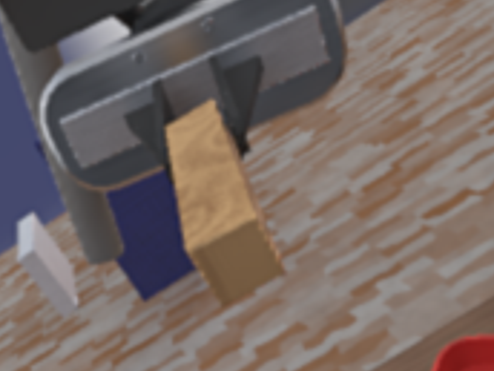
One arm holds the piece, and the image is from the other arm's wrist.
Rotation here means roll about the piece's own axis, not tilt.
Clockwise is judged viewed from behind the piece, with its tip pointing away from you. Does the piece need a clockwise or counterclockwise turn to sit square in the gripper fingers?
Counterclockwise
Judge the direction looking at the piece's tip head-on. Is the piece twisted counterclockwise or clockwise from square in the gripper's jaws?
Counterclockwise
